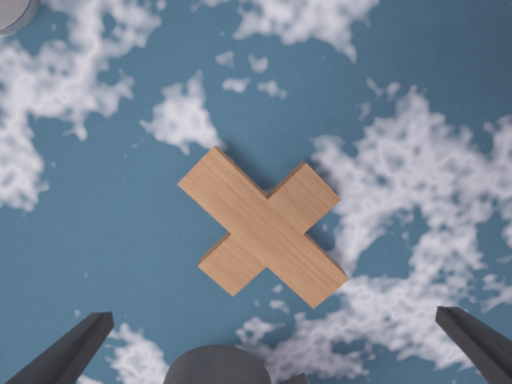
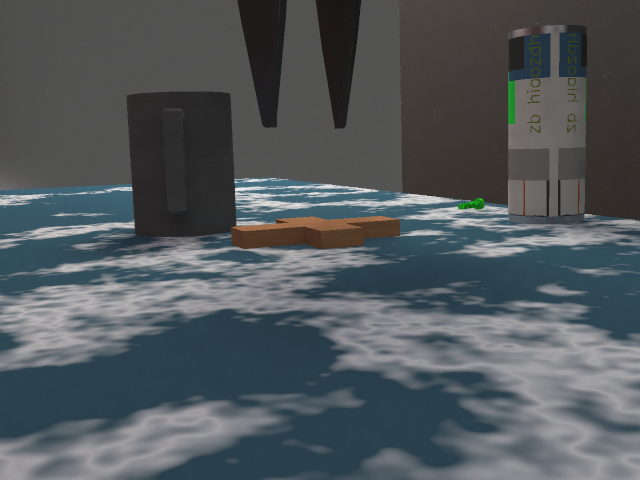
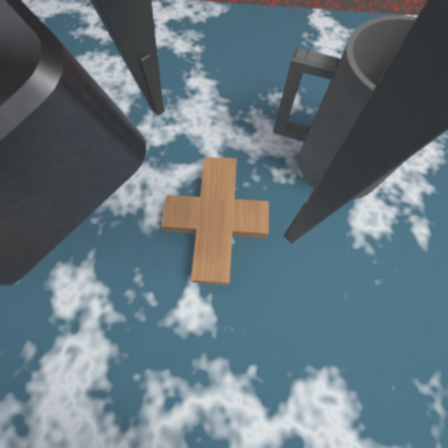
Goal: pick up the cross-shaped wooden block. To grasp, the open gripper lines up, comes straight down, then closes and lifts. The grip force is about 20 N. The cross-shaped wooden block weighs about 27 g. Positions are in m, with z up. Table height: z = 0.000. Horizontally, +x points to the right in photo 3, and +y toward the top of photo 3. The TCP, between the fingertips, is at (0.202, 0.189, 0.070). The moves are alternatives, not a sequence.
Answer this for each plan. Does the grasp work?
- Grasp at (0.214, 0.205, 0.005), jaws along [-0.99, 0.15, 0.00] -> Yes.
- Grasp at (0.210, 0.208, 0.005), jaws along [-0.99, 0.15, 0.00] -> Yes.
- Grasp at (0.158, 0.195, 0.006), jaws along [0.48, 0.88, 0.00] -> No.
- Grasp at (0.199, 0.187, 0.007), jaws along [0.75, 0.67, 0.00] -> Yes.
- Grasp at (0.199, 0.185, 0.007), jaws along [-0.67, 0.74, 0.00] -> Yes.
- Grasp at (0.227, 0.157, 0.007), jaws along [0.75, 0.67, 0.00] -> No.
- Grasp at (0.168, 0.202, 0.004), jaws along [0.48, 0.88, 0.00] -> No.
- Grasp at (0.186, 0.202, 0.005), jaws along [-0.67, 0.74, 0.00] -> Yes.
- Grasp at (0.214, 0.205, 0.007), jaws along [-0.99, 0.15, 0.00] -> Yes.
